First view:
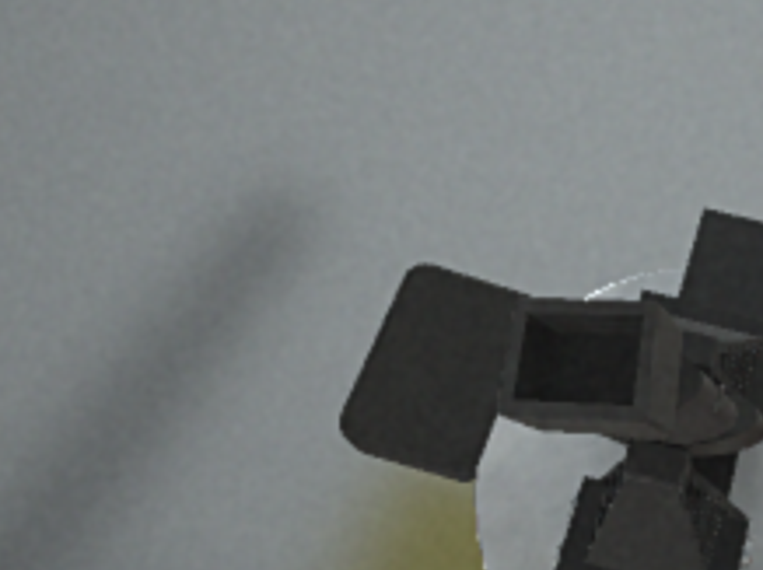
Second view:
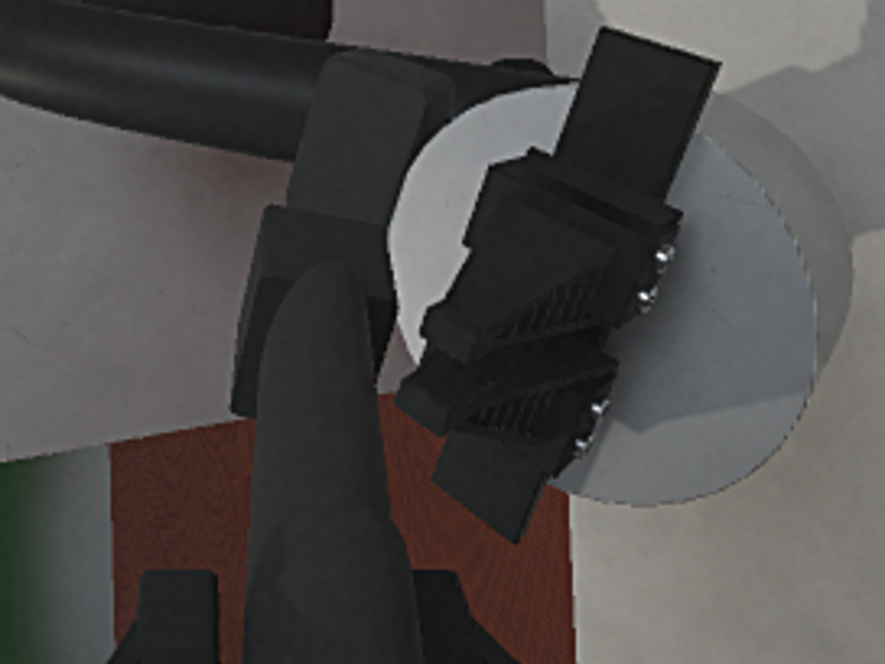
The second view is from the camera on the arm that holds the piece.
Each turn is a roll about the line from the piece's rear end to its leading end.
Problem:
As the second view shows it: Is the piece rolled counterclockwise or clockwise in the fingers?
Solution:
Clockwise
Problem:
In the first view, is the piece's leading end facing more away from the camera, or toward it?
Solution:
Toward
